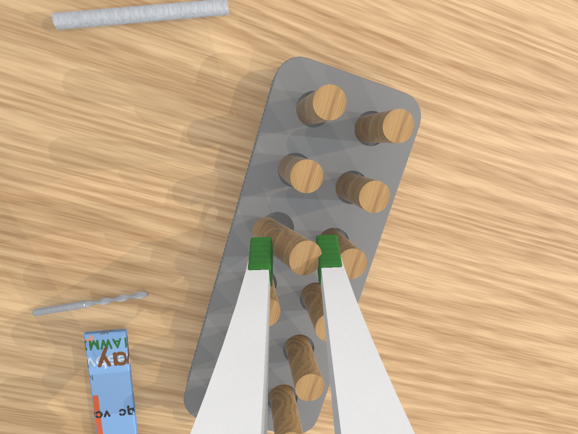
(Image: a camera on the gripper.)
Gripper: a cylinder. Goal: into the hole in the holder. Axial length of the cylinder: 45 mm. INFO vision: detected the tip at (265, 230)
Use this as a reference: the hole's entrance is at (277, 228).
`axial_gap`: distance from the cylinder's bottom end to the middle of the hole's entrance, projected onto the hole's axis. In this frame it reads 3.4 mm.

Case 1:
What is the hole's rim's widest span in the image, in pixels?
34 px
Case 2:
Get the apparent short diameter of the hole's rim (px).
33 px
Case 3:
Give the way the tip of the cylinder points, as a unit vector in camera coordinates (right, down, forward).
[-0.38, -0.19, 0.91]
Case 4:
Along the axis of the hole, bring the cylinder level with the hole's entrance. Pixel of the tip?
(265, 229)
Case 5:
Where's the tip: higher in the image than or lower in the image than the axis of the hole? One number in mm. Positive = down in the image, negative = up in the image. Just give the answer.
0.2
